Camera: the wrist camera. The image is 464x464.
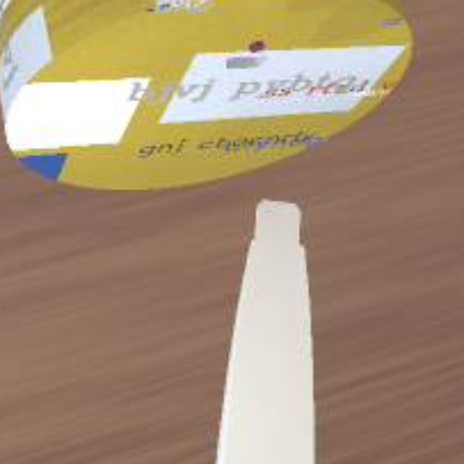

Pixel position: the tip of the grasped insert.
(278, 205)
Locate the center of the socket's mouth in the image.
(245, 62)
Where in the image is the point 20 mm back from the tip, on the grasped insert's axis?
(269, 360)
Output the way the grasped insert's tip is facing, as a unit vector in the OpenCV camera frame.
[0.06, -0.80, 0.60]
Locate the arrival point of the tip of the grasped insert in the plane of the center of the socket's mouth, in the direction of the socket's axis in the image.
(237, 60)
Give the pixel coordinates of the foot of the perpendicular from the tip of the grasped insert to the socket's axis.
(286, 206)
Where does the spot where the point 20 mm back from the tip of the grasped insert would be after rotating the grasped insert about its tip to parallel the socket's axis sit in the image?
(323, 367)
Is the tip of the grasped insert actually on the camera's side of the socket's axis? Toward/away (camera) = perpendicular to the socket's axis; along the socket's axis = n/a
yes
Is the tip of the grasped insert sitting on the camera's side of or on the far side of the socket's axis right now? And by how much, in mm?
1 mm to the camera's side
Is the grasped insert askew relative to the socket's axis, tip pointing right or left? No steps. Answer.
right
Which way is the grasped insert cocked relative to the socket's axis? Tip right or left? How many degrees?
16° right
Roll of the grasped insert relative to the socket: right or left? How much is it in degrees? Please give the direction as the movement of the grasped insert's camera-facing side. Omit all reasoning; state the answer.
12° left
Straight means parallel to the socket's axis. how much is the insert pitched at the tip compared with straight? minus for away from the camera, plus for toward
-14°
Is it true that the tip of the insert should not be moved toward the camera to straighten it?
No
